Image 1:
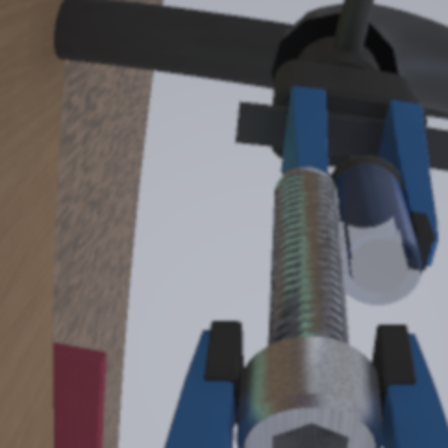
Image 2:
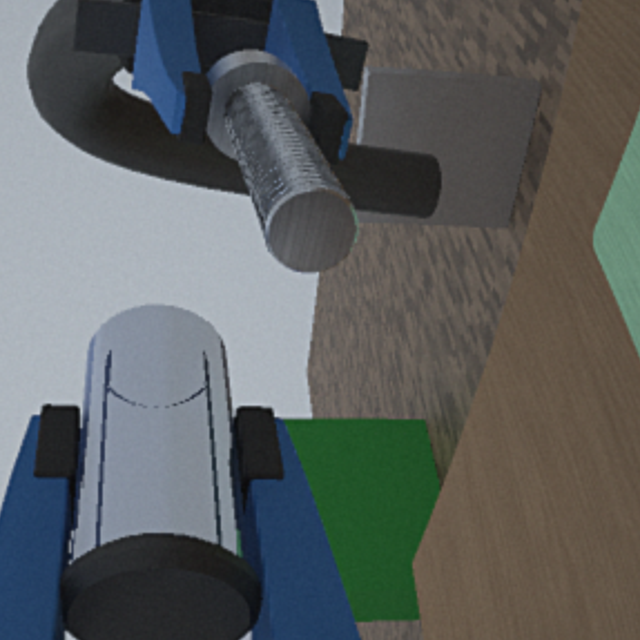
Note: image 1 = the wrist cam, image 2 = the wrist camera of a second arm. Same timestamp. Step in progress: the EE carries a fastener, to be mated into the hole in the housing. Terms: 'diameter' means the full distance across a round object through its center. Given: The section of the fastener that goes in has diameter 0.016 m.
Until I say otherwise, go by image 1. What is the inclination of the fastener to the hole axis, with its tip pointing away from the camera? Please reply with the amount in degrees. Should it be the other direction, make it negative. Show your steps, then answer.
Tip at (305, 192)
50 mm back along its center line: (308, 329)
If it were straight, that would be at (308, 308)
The difference has a component of 20.9 px farther from the camera
At about 4.2 px/mm, that's 20.9 / 4.2 = 5.0 mm
Its back end leans asin(5.0 / 50) = 6° that way, so its tip points closer to the camera
=> -6

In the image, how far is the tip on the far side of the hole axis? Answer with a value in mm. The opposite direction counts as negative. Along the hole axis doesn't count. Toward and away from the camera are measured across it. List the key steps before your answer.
Image 1: tip at (305, 192), hole at (380, 270)
Image 2: tip at (312, 232), hole at (156, 361)
Let g be the gap along the axis, d the offset away from image 1's camera, and s the offset to the right in image 1
s ≈ -17.0 mm
In image 1 it looks -22.6 mm out along the axis: 0.55 g + 0.84 d + 0.07 s = -22.6
In image 2 it looks 20.5 mm out along the axis: 0.63 g - 0.73 d + 0.25 s = 20.5
Solving: g = 5.5 mm, d = -29.1 mm
=> -29.1

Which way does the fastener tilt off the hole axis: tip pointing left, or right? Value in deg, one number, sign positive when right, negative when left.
1
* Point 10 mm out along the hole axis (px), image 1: (383, 290)
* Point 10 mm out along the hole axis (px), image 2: (156, 325)
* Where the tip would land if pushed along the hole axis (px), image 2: (318, 249)
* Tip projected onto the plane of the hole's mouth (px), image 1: (304, 183)

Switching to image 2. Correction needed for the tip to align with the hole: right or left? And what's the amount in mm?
28.6 mm left

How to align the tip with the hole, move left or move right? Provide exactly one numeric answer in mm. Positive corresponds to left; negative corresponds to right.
28.6
